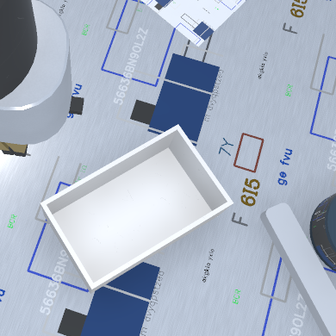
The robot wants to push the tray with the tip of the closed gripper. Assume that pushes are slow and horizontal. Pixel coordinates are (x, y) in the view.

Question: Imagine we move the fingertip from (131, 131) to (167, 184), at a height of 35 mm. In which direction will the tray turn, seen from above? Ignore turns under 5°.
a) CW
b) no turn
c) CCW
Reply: a
